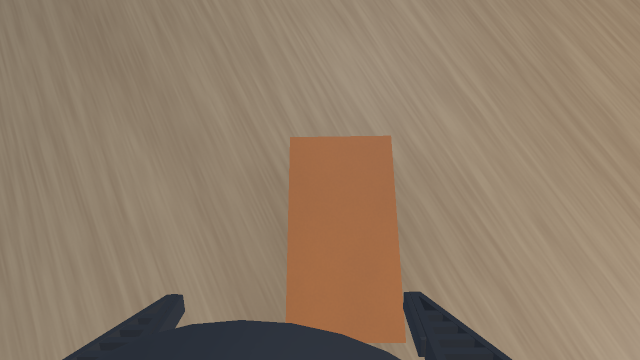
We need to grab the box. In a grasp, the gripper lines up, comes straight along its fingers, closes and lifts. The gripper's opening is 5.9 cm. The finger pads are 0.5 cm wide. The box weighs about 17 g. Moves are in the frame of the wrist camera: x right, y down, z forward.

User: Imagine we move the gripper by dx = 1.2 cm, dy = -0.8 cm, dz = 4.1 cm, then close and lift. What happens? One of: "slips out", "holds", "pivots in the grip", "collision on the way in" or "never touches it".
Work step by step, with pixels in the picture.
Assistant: Open fingertips: [254, 247] and [410, 245]
Their height above the table: 1.8 cm
Way in: clear.
The fingers overlap it by 0.6 cm from their tips.
Width at the pads: 4.1 cm
Once gripped, the pads press on it head-on.
Weight: about 17 g
Center of mass: [341, 235]
The pads can hold that.
Answer: holds
